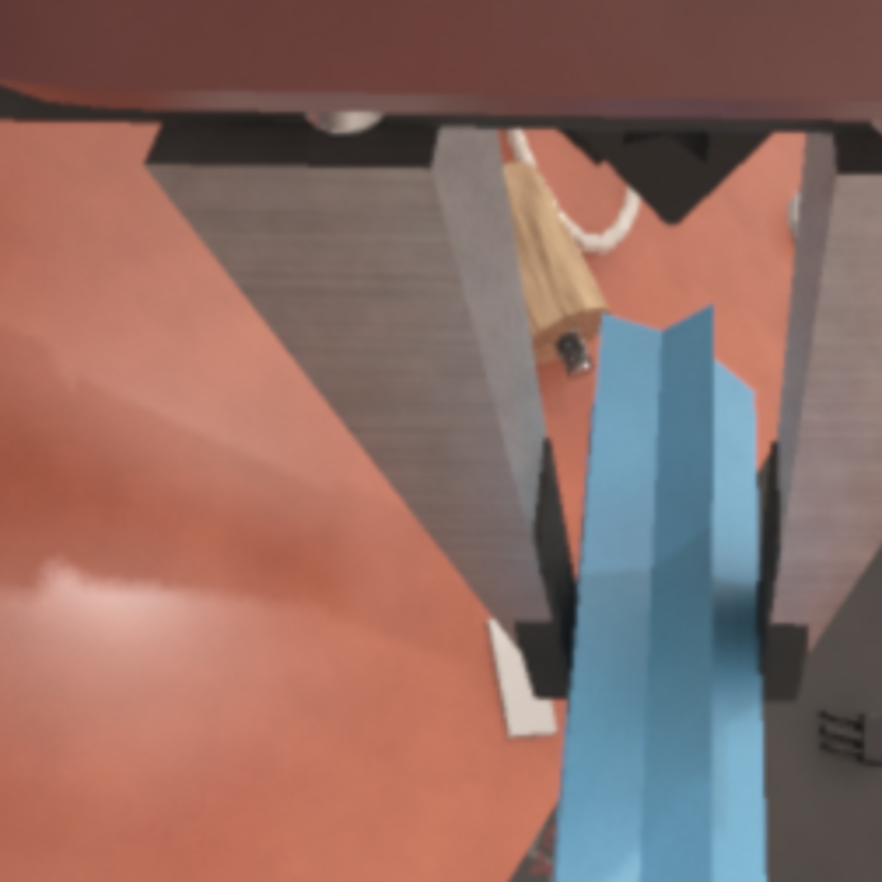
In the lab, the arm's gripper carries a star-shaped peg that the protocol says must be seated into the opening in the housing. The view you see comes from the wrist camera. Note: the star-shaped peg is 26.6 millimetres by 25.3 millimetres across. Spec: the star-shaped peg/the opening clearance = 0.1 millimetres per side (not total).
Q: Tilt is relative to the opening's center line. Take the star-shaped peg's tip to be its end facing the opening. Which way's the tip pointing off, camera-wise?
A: Away from the camera.

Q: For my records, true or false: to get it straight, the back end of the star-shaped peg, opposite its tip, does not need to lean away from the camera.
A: False

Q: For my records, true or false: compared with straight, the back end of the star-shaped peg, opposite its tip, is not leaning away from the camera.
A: True

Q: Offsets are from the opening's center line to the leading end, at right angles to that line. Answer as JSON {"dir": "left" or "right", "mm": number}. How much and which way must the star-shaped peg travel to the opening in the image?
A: {"dir": "left", "mm": 3}

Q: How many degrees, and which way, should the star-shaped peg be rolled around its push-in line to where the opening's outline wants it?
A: 19° counterclockwise.

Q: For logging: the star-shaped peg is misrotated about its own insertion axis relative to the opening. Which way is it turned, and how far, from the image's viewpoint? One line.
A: clockwise 19 degrees

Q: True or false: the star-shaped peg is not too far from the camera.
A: False
